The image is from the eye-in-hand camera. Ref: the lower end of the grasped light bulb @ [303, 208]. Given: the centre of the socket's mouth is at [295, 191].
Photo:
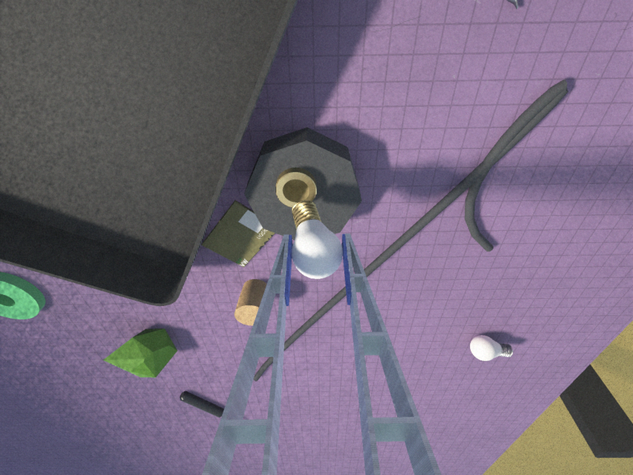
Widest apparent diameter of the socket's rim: 27 px
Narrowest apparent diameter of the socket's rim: 23 px
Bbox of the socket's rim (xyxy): [282, 179, 309, 202]
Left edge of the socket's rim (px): [282, 190]
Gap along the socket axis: 7.7 mm
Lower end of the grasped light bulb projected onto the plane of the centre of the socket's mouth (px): [303, 200]
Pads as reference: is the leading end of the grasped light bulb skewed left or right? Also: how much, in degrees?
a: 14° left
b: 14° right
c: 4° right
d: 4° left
a
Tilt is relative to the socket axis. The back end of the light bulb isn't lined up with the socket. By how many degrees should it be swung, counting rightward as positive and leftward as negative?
-16°
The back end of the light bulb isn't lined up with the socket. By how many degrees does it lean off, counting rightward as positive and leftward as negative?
+16°
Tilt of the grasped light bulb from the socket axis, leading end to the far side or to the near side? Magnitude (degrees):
Near side, 15°
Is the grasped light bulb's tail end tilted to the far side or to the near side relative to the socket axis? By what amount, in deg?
Far side, 15°
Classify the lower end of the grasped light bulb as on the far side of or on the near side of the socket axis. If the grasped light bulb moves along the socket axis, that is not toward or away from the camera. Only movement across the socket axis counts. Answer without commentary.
Far side
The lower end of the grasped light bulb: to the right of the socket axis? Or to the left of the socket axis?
Right
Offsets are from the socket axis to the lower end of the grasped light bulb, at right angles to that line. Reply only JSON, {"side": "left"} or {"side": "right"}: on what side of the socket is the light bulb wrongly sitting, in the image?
{"side": "right"}
